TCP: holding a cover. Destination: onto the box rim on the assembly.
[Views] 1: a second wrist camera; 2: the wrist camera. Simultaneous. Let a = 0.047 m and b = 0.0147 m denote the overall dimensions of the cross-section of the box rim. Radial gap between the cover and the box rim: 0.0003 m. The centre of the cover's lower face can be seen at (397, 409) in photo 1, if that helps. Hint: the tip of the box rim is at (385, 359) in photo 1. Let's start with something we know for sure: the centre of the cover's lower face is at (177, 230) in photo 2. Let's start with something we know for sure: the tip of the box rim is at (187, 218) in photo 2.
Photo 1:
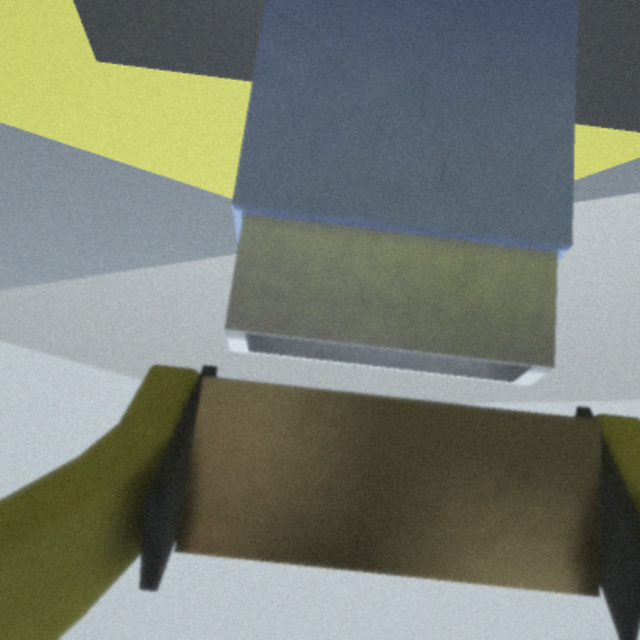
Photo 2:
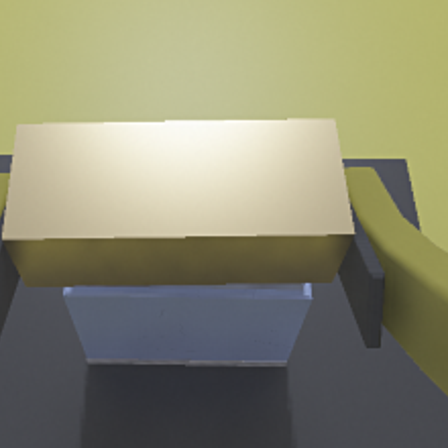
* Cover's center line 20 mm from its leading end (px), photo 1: (383, 563)
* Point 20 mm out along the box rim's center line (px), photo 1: (372, 499)
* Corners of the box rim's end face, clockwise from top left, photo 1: (224, 329), (554, 367), (529, 385), (230, 350)
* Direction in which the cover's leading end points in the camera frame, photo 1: [0.10, -0.92, 0.38]
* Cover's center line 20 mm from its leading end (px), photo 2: (176, 180)
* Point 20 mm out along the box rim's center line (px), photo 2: (187, 169)
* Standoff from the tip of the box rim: 8.1 mm
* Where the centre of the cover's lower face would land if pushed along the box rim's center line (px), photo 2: (177, 248)
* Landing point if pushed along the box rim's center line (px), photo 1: (402, 352)

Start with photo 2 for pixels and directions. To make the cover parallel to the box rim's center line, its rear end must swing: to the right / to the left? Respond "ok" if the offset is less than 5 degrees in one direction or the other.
ok

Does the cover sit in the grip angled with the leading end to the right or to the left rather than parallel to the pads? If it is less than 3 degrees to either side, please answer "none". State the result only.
none

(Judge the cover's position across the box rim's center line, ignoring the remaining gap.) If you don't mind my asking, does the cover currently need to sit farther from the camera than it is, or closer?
farther

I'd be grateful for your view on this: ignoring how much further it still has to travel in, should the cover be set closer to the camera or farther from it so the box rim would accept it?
farther

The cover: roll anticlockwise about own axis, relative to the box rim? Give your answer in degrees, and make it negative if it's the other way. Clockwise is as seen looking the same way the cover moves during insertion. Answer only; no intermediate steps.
2

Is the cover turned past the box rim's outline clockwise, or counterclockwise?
counterclockwise

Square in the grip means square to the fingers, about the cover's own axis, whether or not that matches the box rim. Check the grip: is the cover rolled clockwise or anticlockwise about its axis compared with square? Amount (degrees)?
0 degrees

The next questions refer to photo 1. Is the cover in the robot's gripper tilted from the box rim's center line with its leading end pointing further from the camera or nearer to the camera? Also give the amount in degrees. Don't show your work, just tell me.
Further, 1 degree

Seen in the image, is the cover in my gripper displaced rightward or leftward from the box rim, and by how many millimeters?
Rightward, 2.3 mm

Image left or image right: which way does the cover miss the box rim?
Image right
